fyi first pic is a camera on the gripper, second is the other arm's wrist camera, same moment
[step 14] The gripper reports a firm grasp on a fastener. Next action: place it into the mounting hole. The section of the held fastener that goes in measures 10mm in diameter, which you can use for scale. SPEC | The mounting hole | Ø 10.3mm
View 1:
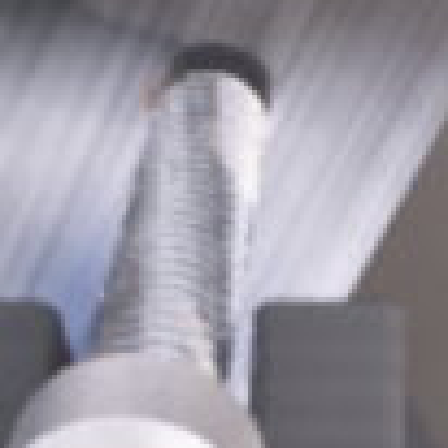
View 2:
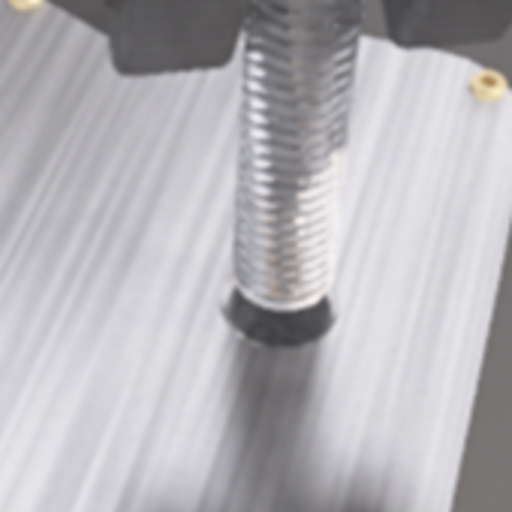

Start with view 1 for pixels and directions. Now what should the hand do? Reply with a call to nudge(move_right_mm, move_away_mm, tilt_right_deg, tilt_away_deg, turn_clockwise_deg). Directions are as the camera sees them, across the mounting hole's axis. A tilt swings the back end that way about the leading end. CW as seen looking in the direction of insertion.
nudge(-0.1, 0.0, 0, 0, 0)
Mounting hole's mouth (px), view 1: (213,99)
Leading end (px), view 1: (209,122)
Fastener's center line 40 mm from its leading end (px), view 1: (148,413)
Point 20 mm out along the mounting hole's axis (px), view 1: (188,217)
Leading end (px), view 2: (282,273)
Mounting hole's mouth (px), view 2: (279,301)
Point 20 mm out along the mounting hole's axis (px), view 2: (291,153)
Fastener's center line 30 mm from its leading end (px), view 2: (302,27)
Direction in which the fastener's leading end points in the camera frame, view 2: [-0.02, 0.72, 0.69]
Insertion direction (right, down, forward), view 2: [-0.02, 0.71, 0.70]
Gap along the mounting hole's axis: 4.2 mm
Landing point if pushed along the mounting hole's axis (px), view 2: (280,302)
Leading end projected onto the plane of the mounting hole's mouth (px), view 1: (214,100)
